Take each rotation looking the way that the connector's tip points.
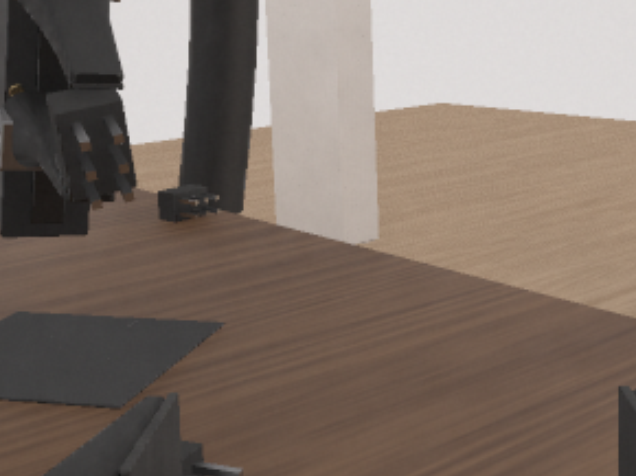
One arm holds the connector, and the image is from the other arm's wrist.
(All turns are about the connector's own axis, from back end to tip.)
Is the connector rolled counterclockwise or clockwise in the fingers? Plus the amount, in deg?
Clockwise, 13°
